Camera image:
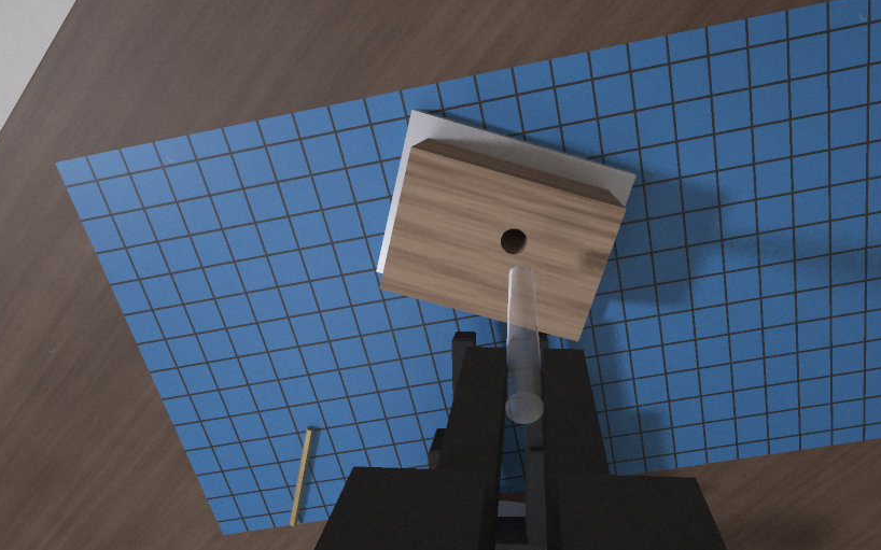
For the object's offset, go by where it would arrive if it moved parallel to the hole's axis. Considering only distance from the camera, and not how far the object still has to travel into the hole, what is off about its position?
It is too far from the camera
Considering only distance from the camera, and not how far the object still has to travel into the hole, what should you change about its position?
Move it closer to the camera
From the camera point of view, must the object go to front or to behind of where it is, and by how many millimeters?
To front, 5.5 mm
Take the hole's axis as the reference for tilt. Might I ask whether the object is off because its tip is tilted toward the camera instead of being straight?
Yes
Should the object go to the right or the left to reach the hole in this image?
The left
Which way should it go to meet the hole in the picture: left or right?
Left
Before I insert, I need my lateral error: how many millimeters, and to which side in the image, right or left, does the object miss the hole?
2.7 mm, right
